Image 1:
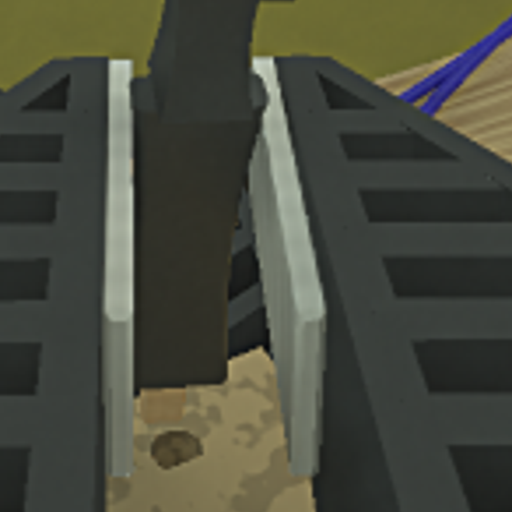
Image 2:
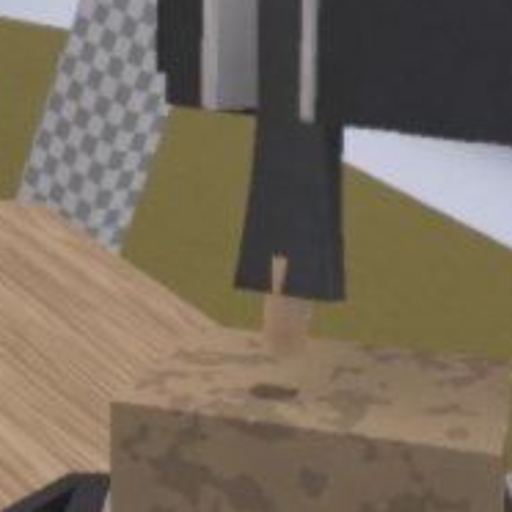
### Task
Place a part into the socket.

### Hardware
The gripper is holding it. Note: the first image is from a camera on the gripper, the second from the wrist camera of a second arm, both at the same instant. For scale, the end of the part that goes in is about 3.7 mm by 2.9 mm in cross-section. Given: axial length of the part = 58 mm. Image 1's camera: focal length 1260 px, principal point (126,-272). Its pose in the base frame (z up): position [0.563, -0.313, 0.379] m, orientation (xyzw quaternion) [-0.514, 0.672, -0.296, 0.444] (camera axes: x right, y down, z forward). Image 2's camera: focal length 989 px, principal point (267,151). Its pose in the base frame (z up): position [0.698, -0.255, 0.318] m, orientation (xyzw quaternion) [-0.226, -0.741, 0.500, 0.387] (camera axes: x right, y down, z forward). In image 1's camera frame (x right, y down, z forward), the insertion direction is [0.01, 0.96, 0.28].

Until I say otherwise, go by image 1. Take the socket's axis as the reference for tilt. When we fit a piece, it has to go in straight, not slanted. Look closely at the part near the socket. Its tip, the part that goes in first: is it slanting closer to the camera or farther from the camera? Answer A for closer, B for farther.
B

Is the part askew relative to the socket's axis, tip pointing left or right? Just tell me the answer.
left

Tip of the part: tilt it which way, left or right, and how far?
5° to the right

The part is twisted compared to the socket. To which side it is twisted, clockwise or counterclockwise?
Clockwise

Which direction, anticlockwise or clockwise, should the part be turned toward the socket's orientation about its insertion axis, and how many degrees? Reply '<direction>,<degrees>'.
anticlockwise,18
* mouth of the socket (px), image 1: (177,449)
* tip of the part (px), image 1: (160,410)
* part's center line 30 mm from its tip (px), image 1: (194,124)
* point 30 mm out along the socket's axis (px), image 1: (179,128)
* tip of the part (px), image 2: (284,354)
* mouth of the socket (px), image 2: (273,390)
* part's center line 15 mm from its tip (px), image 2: (296,172)
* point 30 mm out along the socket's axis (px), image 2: (282,30)
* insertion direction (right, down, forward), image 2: [-0.02, 0.99, 0.15]
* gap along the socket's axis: 4 mm
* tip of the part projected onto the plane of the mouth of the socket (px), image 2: (283,395)
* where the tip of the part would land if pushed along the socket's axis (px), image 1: (160,446)

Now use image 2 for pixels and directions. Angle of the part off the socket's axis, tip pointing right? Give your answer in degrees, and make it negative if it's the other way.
-2
